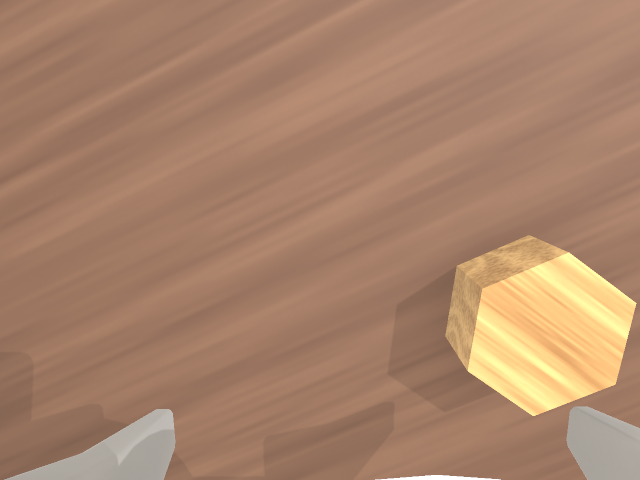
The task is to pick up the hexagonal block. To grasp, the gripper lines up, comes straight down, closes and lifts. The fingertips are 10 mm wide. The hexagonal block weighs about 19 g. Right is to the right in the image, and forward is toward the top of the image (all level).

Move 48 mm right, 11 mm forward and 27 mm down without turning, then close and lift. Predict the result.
It's held firmly, and lifts cleanly.
